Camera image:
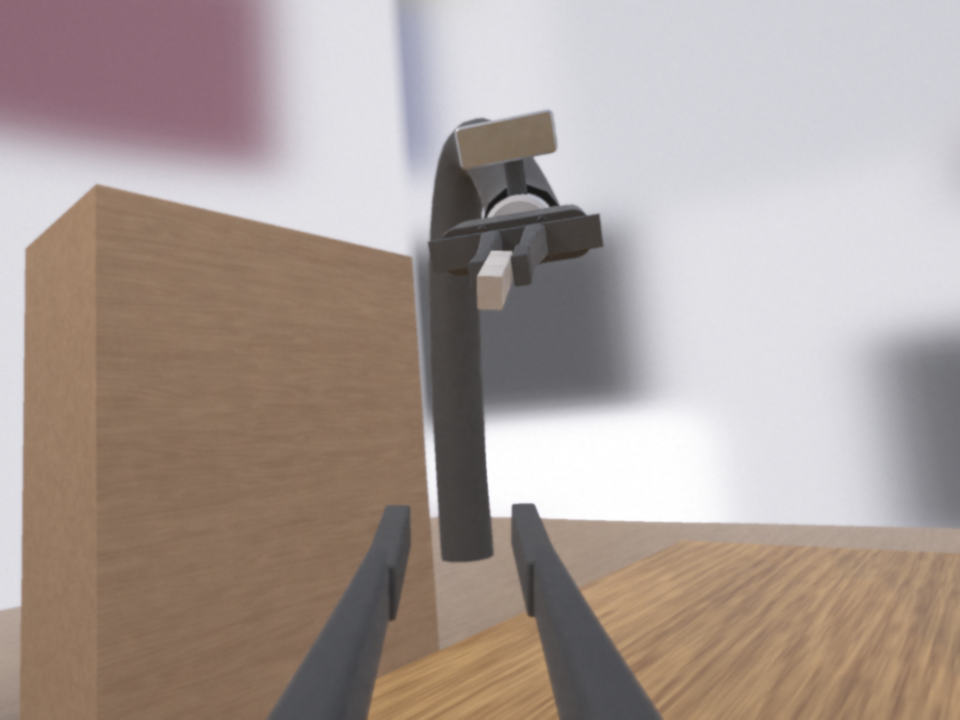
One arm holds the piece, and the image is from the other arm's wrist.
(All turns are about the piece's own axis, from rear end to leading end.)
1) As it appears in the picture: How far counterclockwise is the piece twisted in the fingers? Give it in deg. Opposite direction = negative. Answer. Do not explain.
-9.1
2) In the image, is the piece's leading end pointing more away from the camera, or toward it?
Toward
